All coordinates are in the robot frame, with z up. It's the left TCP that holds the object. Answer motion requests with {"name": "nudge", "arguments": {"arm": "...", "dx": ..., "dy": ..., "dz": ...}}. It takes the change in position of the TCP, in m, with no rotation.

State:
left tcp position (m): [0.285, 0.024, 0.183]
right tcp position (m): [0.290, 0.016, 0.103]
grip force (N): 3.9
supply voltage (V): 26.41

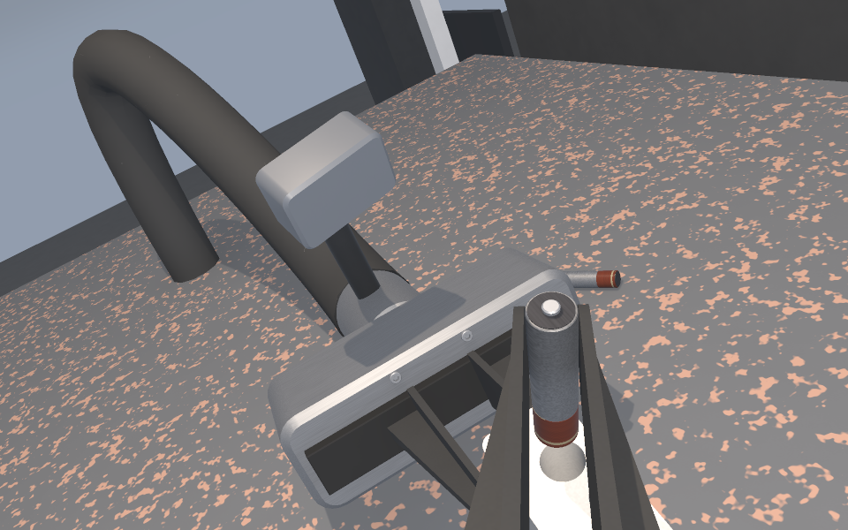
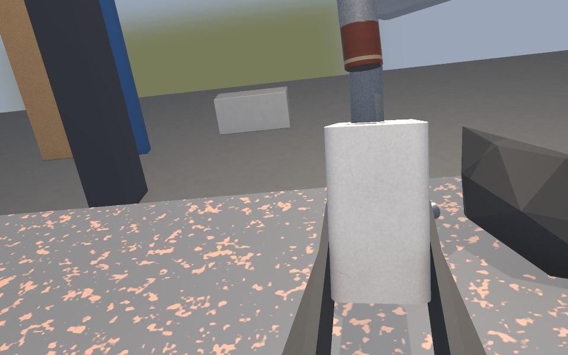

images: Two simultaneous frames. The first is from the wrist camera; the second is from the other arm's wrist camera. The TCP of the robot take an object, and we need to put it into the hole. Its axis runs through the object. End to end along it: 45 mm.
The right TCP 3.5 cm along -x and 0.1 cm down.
{"name": "nudge", "arguments": {"arm": "right", "dx": -0.035, "dy": 0.000, "dz": -0.001}}

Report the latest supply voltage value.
26.41 V
